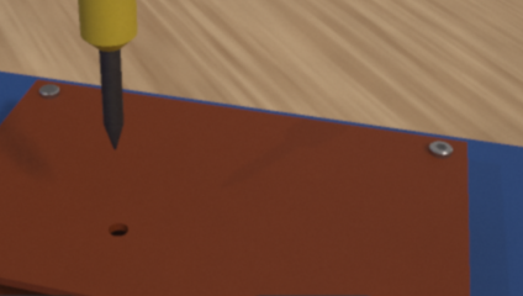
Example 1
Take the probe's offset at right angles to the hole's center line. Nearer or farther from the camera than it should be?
nearer
